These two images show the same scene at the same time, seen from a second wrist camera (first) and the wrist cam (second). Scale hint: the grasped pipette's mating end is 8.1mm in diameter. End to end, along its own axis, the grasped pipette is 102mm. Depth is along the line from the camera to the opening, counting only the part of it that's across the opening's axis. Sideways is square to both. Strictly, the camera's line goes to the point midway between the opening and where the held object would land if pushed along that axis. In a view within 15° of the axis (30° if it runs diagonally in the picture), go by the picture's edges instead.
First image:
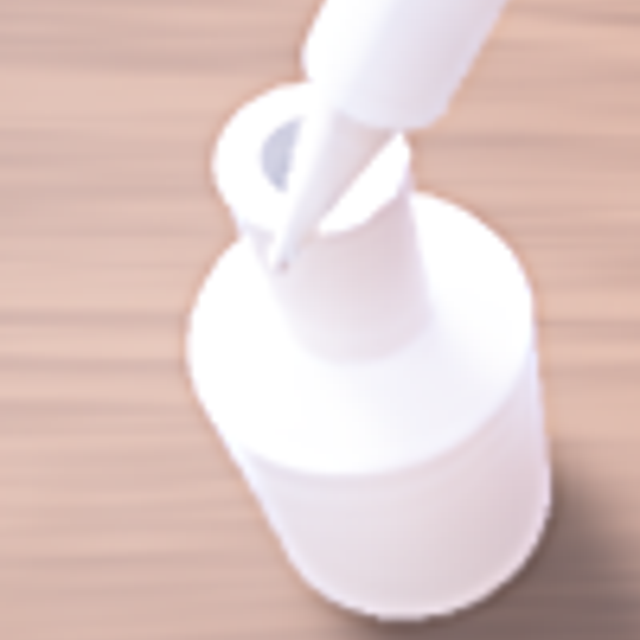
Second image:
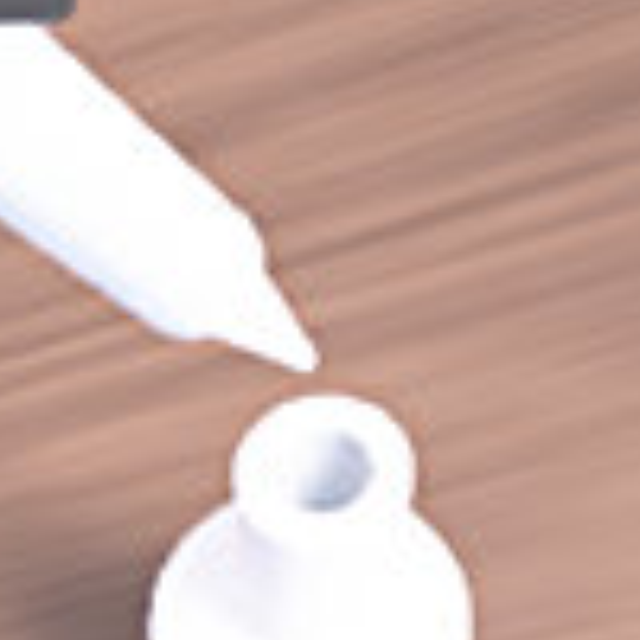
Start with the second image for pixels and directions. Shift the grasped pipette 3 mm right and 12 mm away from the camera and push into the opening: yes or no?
No. That move goes the wrong way. Tilt the grasped pipette's rear end 21 degrees right and 17 degrees away from the camera, pivoting on its tip. Shift the grasped pipette 3 mm right and 12 mm towards the camera. Then push it straight in.
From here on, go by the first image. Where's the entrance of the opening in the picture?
[312, 156]
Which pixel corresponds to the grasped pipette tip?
[277, 265]
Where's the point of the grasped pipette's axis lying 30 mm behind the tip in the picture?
[393, 48]
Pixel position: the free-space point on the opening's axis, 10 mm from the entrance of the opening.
[292, 92]
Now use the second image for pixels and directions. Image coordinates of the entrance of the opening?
[323, 470]
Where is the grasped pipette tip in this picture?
[305, 359]
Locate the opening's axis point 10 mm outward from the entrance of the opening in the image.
[329, 414]
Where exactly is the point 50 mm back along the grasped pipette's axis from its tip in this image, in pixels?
[71, 172]
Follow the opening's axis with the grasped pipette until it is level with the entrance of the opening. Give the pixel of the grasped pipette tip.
[305, 362]
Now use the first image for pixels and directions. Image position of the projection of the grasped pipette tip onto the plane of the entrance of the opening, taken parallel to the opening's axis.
[278, 268]
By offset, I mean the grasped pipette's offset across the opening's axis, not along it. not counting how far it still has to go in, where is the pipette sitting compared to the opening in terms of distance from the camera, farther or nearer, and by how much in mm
nearer, 11 mm
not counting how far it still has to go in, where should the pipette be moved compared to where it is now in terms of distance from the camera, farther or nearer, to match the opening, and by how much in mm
farther, 11 mm
